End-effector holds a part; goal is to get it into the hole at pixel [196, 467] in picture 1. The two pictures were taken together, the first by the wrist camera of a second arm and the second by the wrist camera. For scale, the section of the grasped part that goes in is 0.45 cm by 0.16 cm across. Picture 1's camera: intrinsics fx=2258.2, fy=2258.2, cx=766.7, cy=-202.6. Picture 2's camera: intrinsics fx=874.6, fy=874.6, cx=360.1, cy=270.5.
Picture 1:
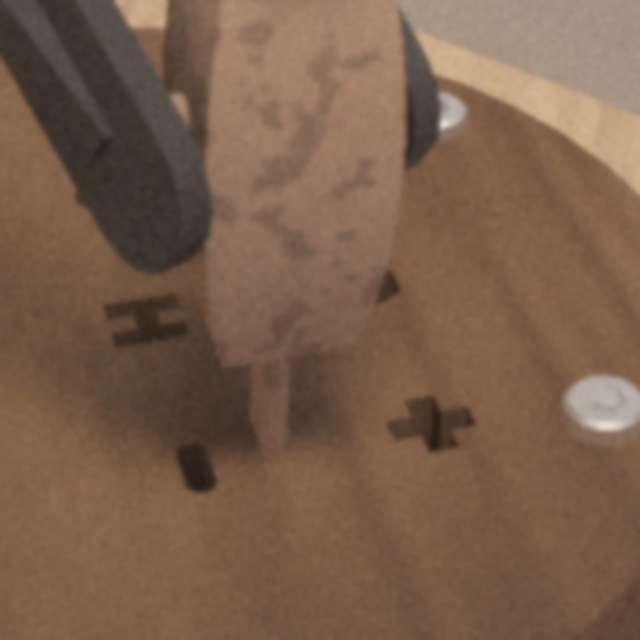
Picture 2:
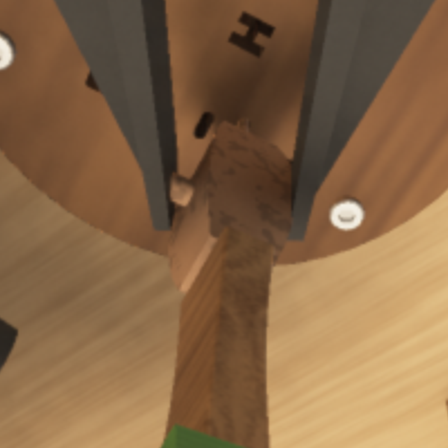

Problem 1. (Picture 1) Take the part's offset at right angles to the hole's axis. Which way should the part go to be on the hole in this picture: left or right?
left
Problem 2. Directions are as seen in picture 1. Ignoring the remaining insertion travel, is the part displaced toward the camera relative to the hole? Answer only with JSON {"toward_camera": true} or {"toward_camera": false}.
{"toward_camera": false}
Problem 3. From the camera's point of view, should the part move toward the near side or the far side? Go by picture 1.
Toward the near side.
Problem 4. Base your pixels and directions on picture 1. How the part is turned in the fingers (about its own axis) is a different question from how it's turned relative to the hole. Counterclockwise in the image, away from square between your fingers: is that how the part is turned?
No
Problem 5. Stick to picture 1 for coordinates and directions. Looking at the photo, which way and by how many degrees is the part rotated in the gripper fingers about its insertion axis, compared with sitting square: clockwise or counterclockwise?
clockwise, 23°
